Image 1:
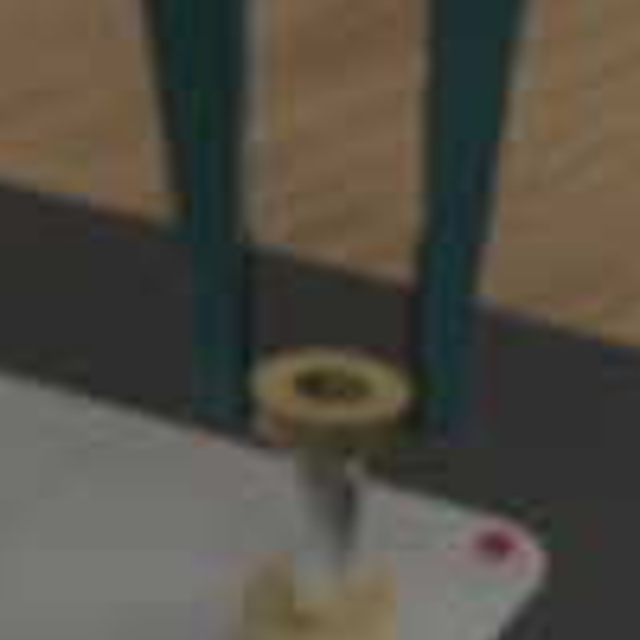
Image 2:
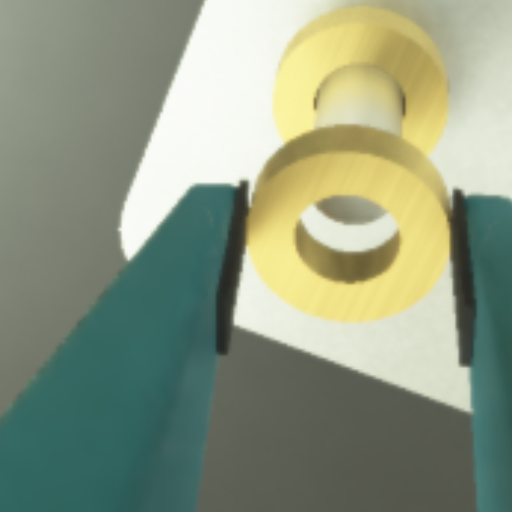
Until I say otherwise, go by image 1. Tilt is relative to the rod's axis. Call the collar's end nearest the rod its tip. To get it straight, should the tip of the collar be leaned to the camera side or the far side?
Lean it 5° to the far side.
